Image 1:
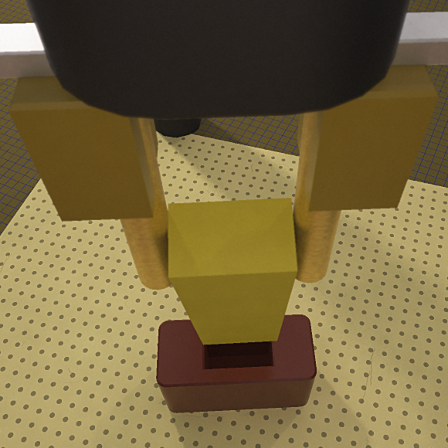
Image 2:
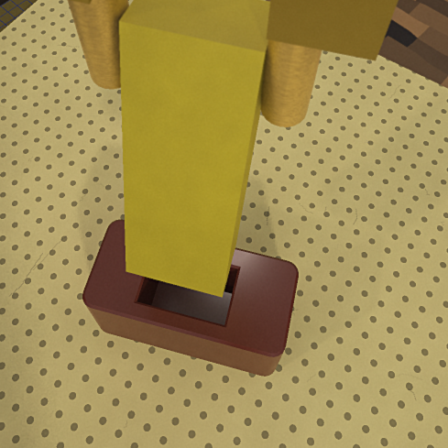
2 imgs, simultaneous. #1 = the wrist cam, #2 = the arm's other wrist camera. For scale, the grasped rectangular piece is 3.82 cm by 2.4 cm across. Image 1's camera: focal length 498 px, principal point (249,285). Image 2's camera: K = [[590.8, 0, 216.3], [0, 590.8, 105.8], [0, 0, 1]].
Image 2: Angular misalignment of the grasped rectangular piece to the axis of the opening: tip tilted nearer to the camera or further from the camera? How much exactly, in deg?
Nearer, 14°

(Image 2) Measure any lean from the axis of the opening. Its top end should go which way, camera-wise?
Toward the camera.

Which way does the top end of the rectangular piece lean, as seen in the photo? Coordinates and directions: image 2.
Right

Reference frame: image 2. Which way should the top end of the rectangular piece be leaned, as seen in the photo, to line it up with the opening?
Left

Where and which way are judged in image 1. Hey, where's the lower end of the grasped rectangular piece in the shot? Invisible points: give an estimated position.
(239,320)

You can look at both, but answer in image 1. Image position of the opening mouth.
(238,346)

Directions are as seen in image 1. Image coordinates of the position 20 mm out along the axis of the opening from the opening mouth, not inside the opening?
(237,331)

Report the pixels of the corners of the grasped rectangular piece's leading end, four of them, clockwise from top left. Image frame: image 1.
(202,299), (274,296), (277,340), (203,344)

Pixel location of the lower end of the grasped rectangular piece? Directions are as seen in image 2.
(182,258)

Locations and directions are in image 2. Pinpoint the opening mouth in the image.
(188,284)

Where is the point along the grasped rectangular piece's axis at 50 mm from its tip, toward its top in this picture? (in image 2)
(189,174)

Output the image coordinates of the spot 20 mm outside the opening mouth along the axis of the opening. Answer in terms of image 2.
(186,269)

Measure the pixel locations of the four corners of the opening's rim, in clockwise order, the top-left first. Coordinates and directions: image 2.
(154,246), (238,268), (224,324), (136,301)

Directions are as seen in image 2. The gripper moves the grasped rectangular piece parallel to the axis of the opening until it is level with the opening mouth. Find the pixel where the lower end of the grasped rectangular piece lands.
(185,283)

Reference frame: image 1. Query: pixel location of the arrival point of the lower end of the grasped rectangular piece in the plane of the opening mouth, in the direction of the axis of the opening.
(240,346)
